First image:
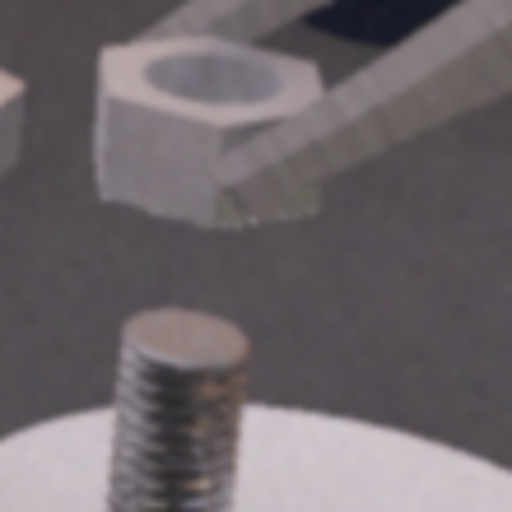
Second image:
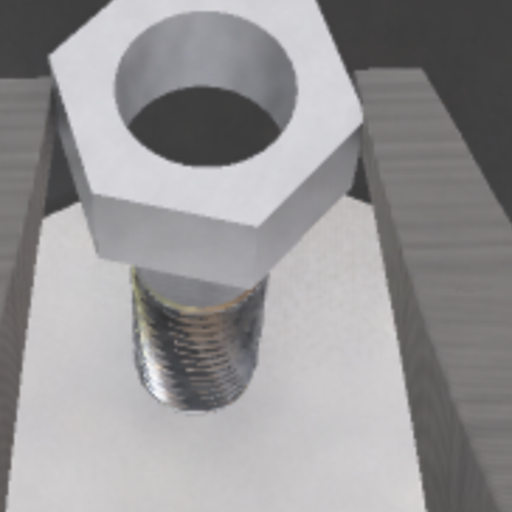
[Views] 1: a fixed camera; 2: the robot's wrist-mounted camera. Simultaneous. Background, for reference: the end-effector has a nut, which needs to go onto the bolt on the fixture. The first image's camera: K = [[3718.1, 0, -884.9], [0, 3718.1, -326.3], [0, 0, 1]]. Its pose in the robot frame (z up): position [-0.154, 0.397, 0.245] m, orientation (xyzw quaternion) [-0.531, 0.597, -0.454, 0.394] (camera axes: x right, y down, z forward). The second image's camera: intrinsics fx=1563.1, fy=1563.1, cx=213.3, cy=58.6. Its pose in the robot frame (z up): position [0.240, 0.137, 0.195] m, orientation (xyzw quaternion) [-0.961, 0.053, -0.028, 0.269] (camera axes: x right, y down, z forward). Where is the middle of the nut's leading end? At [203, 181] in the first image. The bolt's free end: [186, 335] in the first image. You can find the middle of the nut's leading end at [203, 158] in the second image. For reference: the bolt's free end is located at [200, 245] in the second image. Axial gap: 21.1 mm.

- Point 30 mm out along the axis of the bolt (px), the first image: [208, 113]
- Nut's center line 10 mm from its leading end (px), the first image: [210, 106]
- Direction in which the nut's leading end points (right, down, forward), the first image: [0.01, 0.96, 0.28]
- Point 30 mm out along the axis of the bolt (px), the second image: [206, 111]
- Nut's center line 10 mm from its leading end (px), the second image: [205, 107]
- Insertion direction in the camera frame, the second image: [-0.02, 0.52, 0.85]
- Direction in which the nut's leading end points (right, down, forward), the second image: [-0.02, 0.54, 0.84]
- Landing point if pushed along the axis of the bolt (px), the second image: [199, 248]
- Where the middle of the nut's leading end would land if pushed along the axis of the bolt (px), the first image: [188, 335]
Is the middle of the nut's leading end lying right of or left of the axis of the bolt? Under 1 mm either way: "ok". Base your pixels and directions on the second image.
ok
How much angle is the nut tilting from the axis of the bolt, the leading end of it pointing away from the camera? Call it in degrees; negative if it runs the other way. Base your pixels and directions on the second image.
-1
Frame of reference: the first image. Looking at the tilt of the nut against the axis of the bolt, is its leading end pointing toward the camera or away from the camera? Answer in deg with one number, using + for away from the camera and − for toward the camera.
0
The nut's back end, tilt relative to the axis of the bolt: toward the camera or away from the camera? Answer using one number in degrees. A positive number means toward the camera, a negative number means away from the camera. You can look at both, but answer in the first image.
0
